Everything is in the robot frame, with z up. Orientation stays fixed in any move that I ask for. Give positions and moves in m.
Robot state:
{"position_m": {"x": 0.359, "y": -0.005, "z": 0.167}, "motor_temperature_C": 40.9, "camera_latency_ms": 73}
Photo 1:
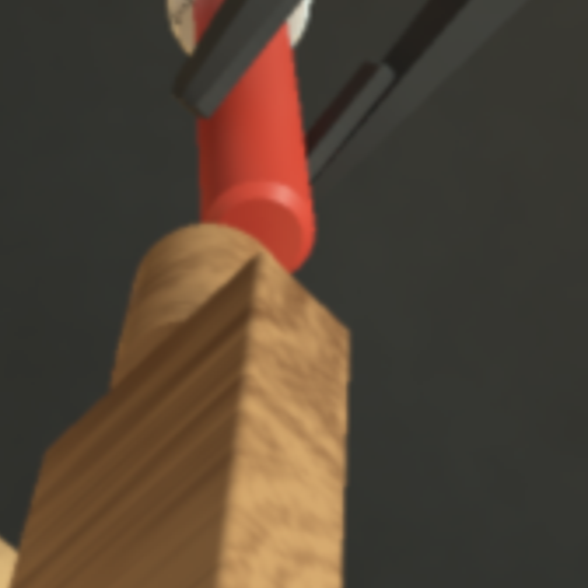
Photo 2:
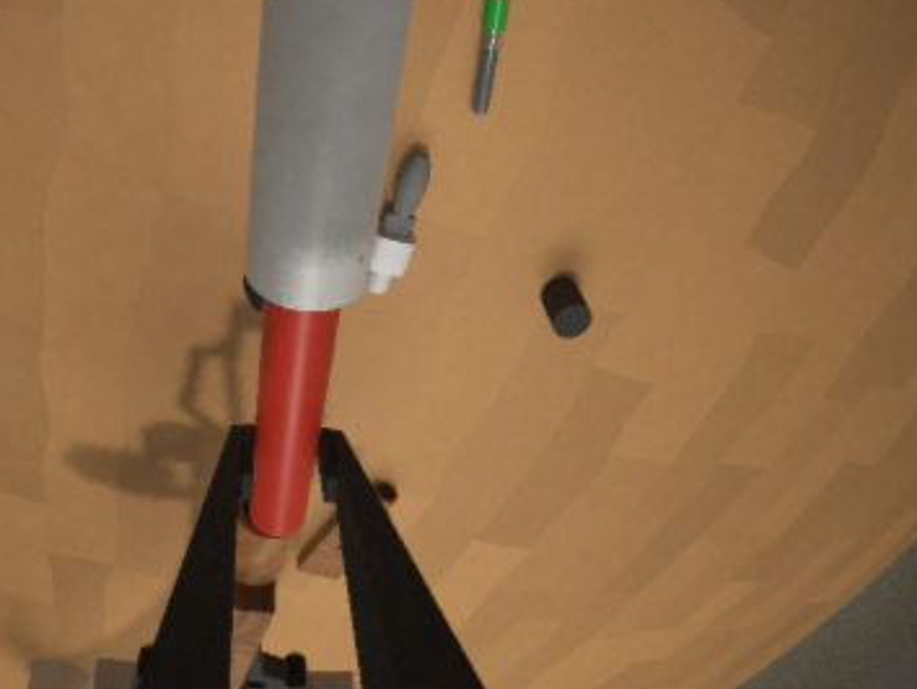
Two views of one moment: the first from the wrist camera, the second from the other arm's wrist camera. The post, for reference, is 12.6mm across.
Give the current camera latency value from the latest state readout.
73 ms
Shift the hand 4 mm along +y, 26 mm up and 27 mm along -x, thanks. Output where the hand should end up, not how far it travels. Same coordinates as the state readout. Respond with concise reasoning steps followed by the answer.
Now at {"x": 0.359, "y": -0.005, "z": 0.167}
Move by {"x": -0.027, "y": 0.004, "z": 0.026}
x: 0.359 - 0.027 = 0.332
y: -0.005 + 0.004 = -0.001
z: 0.167 + 0.026 = 0.193
=> {"x": 0.332, "y": -0.001, "z": 0.193}
